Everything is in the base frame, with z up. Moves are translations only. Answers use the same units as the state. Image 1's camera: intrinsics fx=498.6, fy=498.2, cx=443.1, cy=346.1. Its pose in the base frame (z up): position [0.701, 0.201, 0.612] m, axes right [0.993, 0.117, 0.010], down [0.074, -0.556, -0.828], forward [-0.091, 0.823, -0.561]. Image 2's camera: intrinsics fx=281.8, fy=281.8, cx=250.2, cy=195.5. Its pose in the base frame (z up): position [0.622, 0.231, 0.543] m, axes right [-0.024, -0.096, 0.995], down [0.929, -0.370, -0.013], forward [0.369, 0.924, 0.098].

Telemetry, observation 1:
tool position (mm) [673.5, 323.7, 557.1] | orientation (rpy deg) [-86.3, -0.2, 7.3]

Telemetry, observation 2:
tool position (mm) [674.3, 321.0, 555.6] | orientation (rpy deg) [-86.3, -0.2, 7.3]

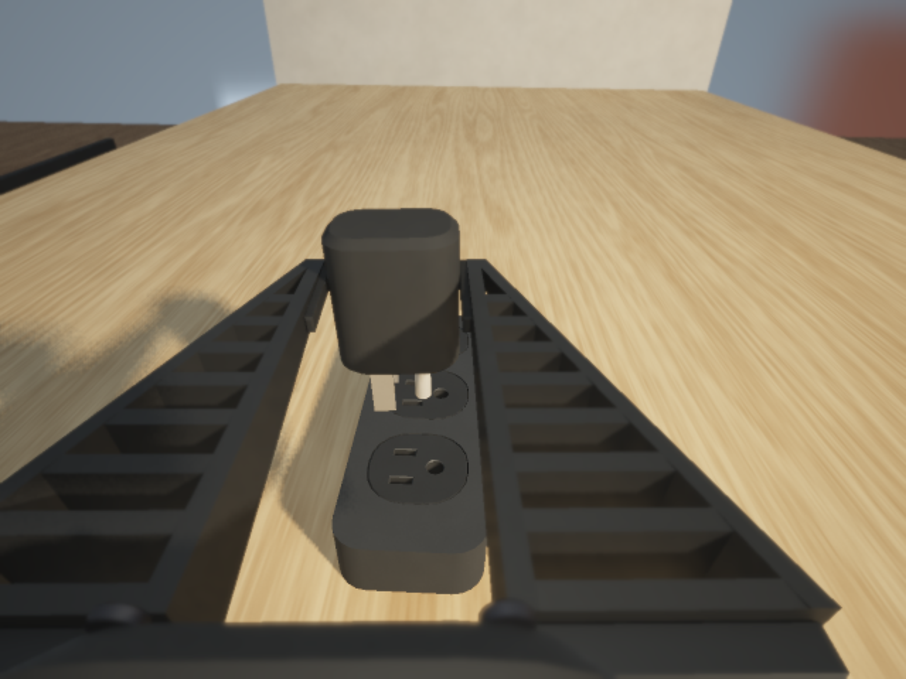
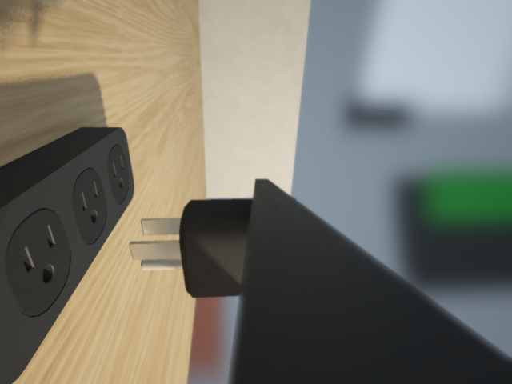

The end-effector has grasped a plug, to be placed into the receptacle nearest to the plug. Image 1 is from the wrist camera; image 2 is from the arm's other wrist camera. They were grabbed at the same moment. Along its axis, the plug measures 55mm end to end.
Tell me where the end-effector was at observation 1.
[673.5, 323.7, 557.1]

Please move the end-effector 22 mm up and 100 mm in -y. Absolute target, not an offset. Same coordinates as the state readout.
[674.3, 221.0, 577.6]

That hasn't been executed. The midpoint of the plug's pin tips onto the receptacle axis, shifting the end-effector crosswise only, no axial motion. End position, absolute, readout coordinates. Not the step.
[677.8, 322.1, 555.6]
